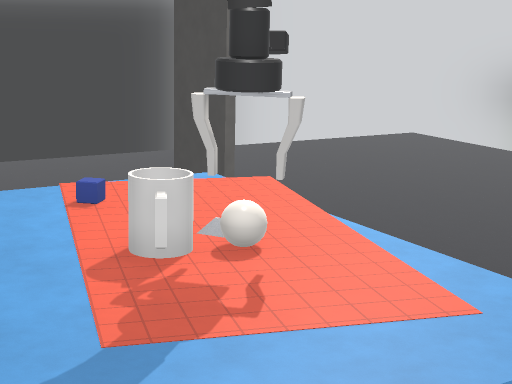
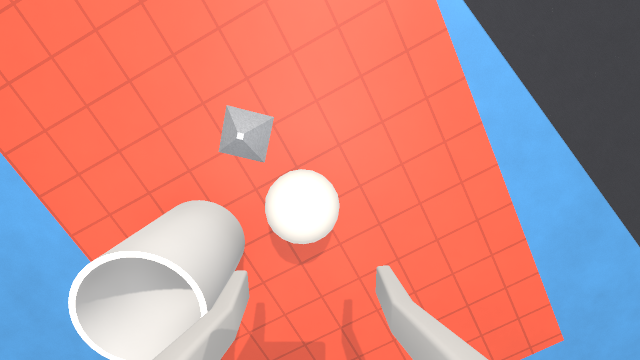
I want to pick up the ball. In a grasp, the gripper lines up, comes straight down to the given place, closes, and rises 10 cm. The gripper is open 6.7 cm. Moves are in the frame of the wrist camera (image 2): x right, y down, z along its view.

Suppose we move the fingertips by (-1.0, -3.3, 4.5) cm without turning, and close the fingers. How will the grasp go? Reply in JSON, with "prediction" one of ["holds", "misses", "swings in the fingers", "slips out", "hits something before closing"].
{"prediction": "holds"}

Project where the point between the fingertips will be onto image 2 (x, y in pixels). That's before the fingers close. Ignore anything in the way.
(299, 209)

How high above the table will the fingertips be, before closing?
3.3 cm
